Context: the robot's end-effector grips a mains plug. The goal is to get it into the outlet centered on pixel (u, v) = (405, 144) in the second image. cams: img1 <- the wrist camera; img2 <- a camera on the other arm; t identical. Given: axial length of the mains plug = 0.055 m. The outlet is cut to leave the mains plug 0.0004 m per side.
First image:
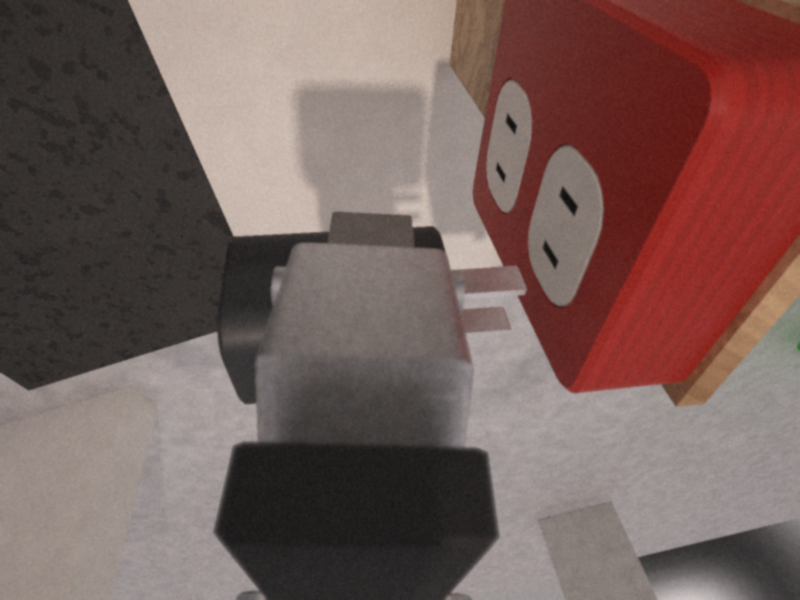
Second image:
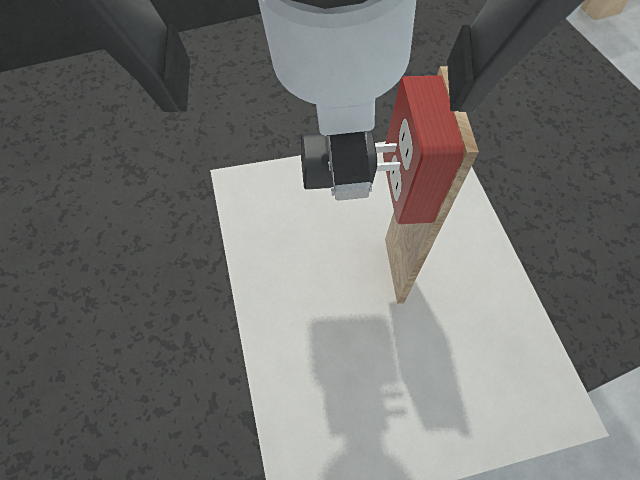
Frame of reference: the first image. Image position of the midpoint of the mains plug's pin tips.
(514, 300)
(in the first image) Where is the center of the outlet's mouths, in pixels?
(558, 228)
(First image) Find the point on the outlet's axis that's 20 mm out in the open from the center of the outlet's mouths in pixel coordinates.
(458, 234)
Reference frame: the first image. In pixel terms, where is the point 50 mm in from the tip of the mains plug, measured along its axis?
(264, 318)
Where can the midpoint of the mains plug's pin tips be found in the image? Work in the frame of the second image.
(397, 156)
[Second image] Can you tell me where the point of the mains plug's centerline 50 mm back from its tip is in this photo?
(311, 161)
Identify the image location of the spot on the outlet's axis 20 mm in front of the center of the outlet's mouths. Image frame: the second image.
(372, 145)
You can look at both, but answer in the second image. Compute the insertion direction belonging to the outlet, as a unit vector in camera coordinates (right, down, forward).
[0.99, -0.06, 0.09]
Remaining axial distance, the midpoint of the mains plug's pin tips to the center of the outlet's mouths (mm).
7.9 mm
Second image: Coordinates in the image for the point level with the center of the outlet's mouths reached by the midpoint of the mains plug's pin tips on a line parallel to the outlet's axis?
(411, 156)
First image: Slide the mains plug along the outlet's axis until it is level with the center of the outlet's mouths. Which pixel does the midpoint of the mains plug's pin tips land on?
(550, 297)
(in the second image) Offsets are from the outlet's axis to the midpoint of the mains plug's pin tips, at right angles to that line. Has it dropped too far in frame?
Yes
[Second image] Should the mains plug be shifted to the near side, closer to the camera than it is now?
No
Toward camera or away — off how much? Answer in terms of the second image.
12.9 mm toward the camera.
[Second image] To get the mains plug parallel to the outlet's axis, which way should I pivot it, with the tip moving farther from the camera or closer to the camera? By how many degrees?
Farther, 0.5°
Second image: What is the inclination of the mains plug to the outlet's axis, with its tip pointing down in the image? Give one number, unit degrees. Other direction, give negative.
-0.9
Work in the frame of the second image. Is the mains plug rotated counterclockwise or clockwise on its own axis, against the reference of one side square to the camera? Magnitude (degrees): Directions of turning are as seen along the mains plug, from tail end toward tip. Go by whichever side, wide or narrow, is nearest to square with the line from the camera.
Counterclockwise, 33.6°
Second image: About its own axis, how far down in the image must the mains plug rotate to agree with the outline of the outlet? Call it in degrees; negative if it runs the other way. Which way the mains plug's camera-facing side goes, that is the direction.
-5.6
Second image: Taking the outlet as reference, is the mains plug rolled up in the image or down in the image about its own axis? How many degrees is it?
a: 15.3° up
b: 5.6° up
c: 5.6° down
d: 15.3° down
c
